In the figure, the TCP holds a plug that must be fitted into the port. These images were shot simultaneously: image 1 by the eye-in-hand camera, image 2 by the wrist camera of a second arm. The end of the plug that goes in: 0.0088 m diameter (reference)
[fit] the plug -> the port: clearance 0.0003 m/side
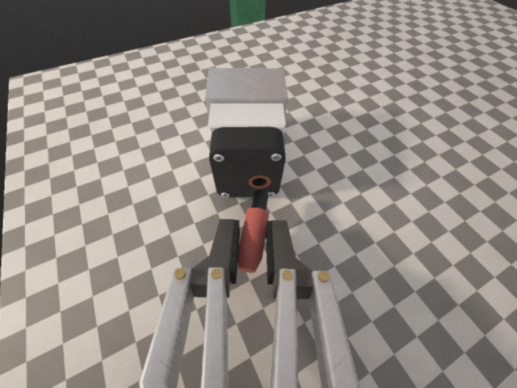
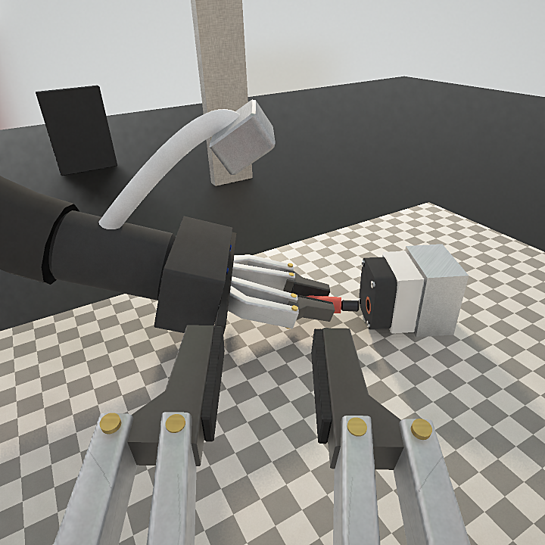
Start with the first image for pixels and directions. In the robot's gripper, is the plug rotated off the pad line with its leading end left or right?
Right

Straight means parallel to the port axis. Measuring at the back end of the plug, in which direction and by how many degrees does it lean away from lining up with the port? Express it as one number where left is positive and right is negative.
+11.5°

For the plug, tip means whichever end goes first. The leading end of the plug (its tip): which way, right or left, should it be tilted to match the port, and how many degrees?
Left, 11.5°
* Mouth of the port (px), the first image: (259, 182)
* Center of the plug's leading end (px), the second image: (359, 306)
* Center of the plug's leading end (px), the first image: (261, 192)
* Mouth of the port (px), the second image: (368, 305)
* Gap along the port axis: 0.76 cm
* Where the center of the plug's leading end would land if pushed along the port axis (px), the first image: (261, 181)
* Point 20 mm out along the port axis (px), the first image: (260, 211)
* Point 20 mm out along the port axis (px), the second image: (343, 306)
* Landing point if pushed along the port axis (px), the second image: (368, 305)
